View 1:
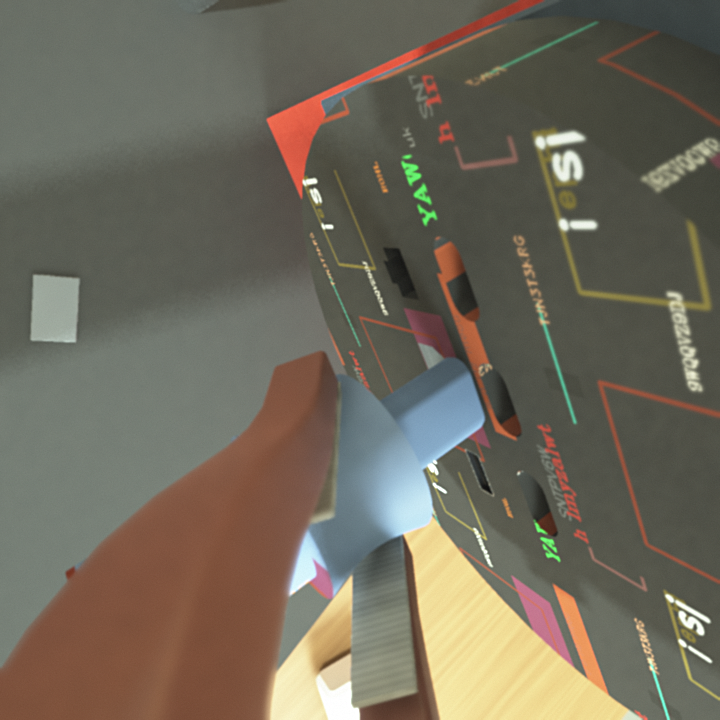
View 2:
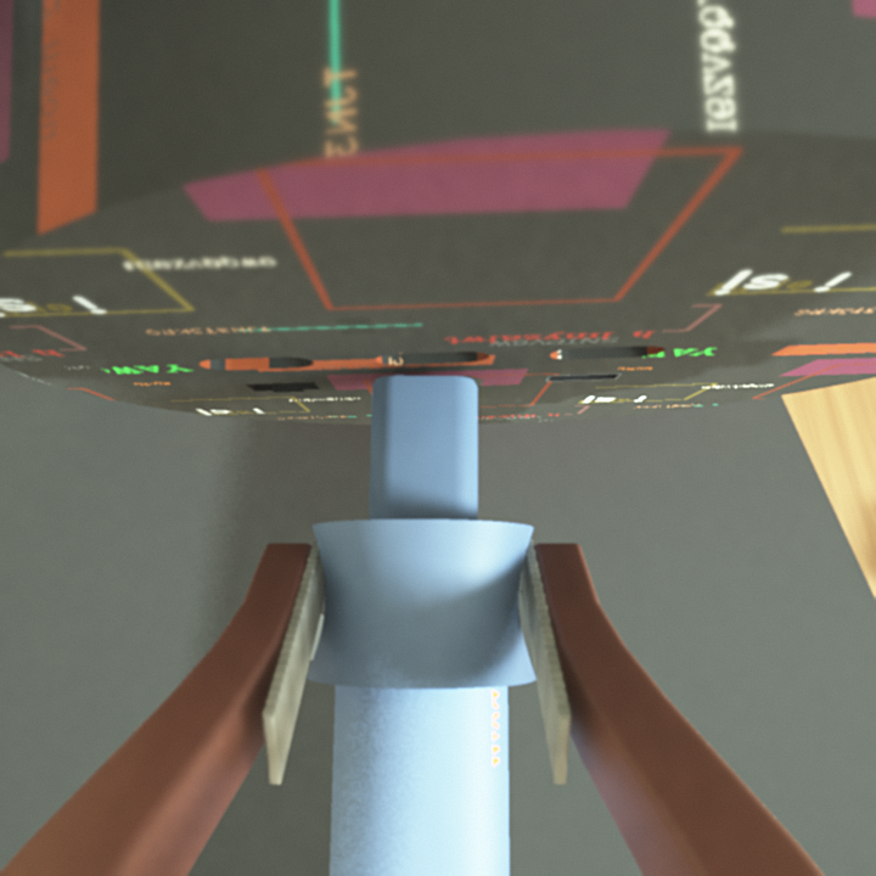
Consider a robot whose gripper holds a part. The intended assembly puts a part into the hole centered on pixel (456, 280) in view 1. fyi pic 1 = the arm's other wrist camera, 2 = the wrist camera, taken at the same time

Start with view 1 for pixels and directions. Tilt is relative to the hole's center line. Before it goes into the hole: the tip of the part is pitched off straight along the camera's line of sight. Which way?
Away from the lens

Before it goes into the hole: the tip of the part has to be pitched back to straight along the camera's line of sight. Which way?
Toward the lens

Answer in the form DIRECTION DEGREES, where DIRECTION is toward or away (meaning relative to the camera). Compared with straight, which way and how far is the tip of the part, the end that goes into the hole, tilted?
away 5.3

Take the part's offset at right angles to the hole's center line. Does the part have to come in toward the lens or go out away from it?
in

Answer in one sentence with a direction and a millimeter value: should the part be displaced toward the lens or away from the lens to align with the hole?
It should be displaced 19.2 mm toward the lens.

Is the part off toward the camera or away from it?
away

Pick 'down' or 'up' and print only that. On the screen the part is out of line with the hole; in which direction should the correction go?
up

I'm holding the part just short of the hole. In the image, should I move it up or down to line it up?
up
